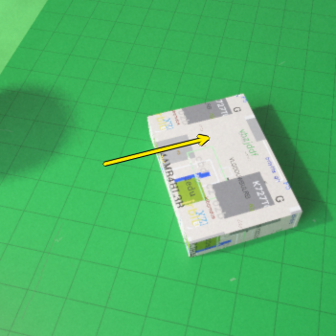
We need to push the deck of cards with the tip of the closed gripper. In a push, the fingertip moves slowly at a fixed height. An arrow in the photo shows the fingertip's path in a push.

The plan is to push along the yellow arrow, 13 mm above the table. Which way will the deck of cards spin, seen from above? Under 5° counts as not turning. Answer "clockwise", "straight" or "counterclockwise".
clockwise
